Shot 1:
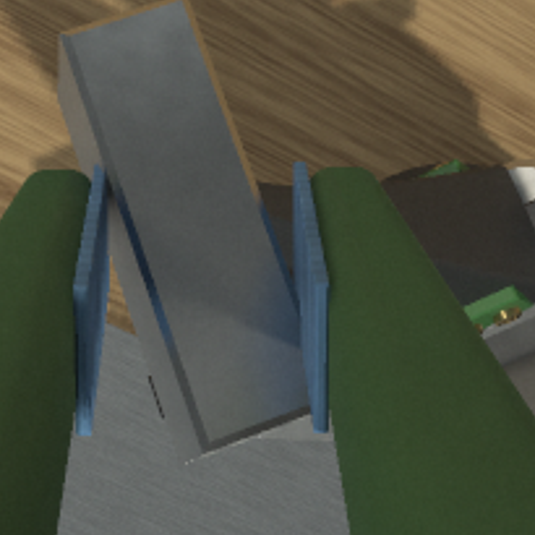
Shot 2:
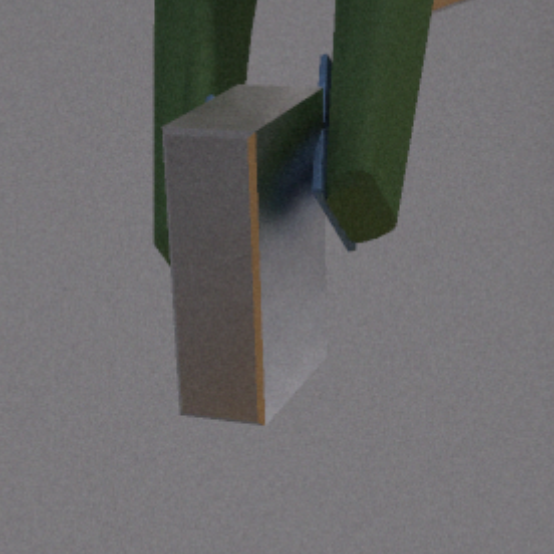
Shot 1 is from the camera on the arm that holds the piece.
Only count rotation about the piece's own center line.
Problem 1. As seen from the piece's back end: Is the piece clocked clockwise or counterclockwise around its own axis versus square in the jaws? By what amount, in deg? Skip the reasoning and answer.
19° counterclockwise
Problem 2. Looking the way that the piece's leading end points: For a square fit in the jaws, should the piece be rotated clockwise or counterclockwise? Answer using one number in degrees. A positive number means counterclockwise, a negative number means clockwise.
-19
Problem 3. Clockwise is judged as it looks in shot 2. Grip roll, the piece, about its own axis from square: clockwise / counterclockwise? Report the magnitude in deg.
19° clockwise
